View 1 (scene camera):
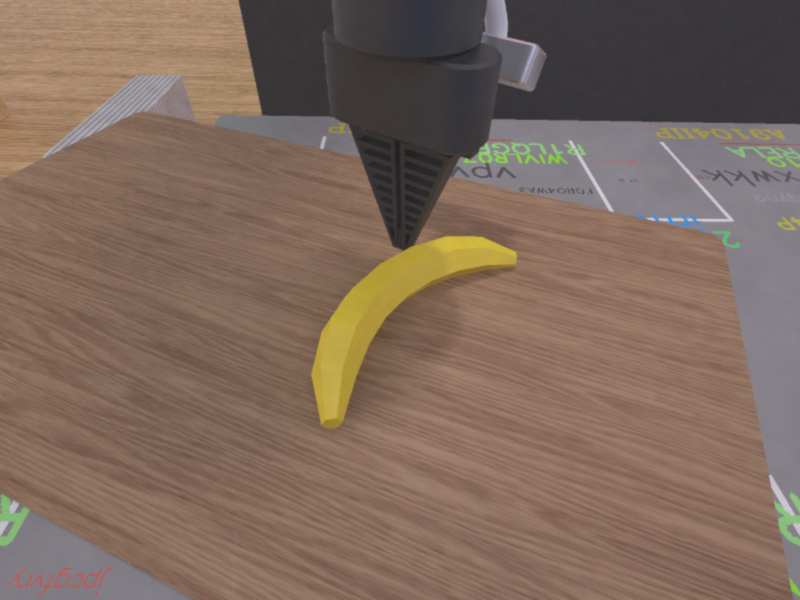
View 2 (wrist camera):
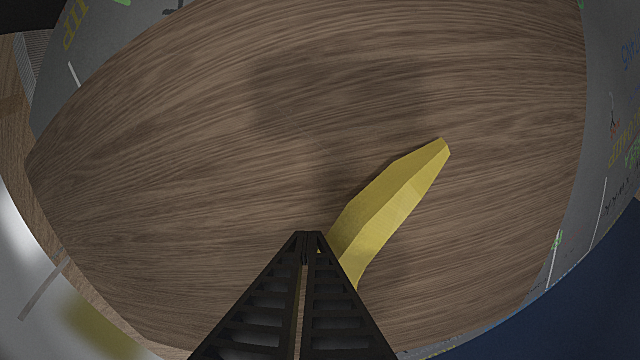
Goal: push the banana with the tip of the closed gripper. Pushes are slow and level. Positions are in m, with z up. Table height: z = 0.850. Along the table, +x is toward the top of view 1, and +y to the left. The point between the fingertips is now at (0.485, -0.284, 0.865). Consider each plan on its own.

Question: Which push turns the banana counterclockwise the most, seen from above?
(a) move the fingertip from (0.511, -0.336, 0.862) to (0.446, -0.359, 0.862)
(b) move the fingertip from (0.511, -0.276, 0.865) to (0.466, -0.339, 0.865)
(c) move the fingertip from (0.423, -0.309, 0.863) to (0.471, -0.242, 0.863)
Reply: (c)

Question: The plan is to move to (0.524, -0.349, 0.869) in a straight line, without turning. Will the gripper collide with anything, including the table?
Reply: No

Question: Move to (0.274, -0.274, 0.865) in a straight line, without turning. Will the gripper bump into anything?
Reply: Yes
